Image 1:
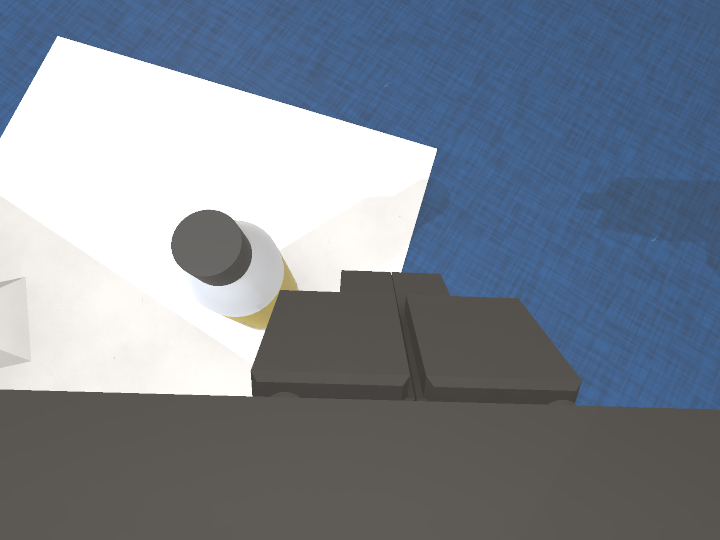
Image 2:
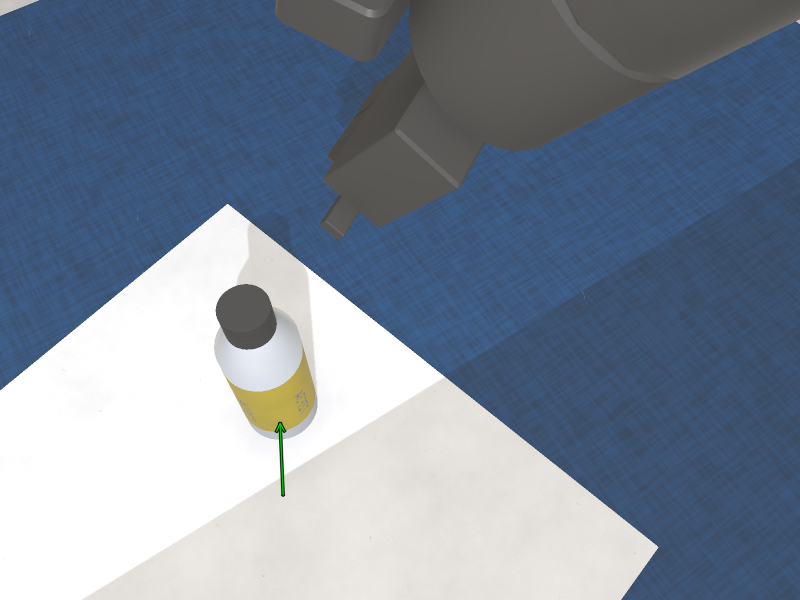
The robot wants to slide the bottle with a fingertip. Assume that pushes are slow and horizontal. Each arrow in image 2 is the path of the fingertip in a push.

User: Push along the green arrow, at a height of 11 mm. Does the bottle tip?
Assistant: No.
